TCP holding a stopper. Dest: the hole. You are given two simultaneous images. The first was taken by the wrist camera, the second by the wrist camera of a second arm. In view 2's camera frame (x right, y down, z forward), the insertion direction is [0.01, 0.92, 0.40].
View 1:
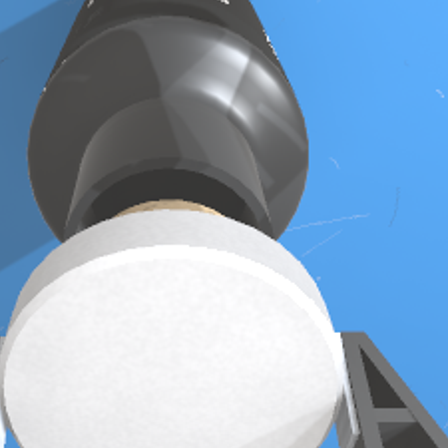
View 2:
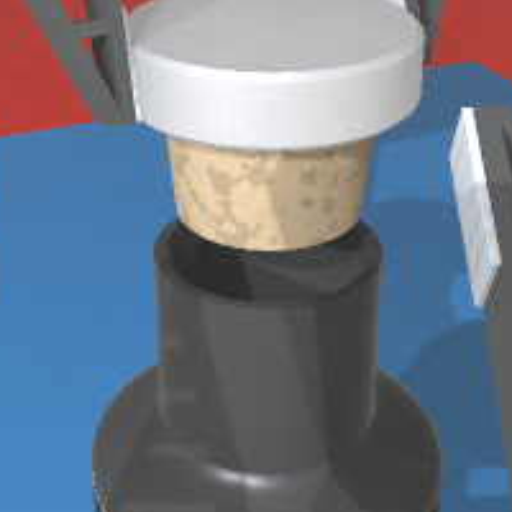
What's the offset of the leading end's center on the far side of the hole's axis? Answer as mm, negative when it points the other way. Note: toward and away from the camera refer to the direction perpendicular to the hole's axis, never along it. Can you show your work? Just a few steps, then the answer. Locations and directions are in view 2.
View 2: leading end at (268, 204), hole at (267, 247)
View 1: leading end at (169, 282), hole at (168, 259)
Let g be the gap along the axis, d the offset away from view 2's camera, and s the offset to the right in view 2
s ≈ 0.1 mm
In view 2 it looks 6.4 mm out along the axis: 0.87 g + 0.49 d = 6.4
In view 1 it looks 0.0 mm across the axis (right is positive): -0.49 d - 0.87 s = 0.0
Solving: g = 7.5 mm, d = -0.2 mm
Final answer: -0.2

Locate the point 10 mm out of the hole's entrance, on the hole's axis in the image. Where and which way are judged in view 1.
(169, 291)

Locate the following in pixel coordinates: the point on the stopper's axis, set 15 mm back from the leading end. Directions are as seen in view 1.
(169, 337)

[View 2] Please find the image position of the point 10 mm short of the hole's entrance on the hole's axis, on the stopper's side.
(268, 189)

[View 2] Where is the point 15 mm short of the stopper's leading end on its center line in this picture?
(269, 113)

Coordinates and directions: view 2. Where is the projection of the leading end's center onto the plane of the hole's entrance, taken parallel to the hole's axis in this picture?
(268, 247)

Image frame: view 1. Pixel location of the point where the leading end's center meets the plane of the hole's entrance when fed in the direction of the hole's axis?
(168, 258)
